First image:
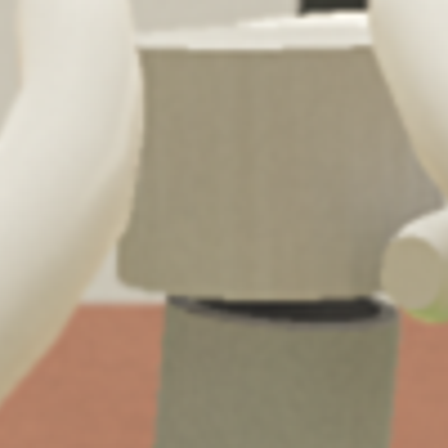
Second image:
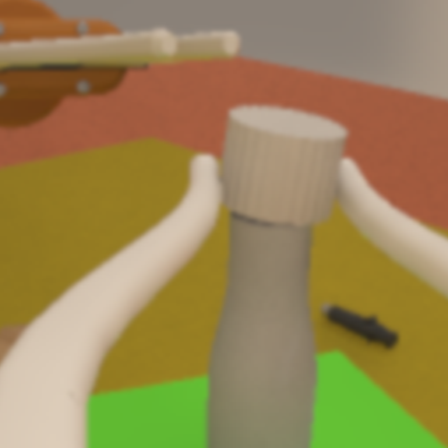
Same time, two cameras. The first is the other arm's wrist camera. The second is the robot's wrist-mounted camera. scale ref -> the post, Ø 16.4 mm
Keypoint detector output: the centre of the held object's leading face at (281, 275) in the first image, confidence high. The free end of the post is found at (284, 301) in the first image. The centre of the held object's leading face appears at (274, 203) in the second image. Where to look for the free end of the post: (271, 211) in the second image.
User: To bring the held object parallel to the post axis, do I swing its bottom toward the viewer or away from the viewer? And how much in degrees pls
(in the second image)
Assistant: 0 degrees
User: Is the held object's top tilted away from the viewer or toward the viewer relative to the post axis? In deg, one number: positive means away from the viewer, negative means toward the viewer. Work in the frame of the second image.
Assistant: 0
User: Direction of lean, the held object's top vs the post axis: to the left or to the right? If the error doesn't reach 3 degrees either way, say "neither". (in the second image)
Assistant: right
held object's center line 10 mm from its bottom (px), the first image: (278, 132)
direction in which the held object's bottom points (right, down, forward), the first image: [0.02, 1.00, 0.07]
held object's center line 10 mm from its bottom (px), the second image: (282, 154)
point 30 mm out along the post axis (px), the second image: (279, 60)
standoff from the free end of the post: 1.7 mm
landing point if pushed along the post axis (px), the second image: (273, 211)
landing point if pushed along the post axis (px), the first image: (279, 300)
